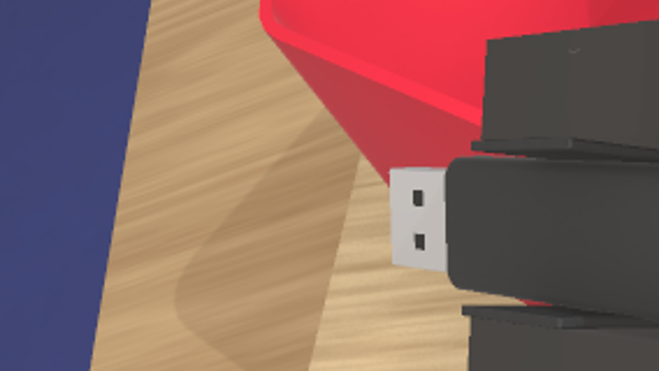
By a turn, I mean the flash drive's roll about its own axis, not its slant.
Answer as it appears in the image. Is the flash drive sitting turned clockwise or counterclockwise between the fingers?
counterclockwise
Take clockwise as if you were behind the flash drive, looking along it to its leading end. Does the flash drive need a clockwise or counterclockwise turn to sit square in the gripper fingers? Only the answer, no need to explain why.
clockwise
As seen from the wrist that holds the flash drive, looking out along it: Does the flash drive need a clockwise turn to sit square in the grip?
yes
